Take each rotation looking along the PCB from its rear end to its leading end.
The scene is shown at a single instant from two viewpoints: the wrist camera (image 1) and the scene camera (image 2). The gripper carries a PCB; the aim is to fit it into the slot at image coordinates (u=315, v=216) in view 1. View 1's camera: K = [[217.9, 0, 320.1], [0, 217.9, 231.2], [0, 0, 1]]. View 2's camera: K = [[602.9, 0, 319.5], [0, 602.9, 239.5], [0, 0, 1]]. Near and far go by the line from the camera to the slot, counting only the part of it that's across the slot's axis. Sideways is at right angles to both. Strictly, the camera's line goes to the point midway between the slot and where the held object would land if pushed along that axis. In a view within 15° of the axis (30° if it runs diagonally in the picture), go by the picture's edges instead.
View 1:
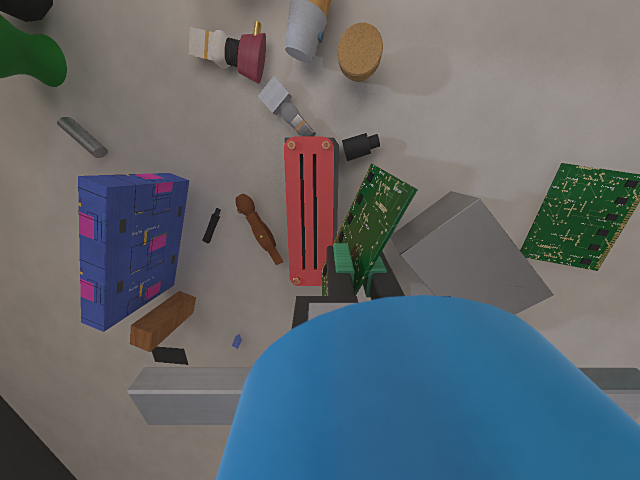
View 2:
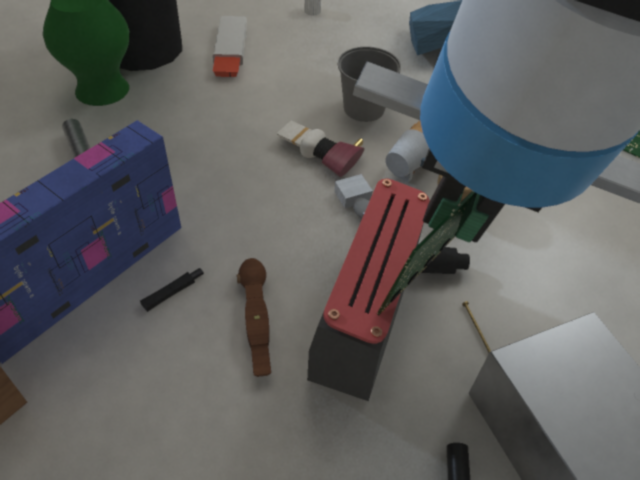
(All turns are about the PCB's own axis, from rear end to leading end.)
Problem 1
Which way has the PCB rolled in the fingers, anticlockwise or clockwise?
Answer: clockwise
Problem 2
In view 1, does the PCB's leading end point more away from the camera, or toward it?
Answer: away
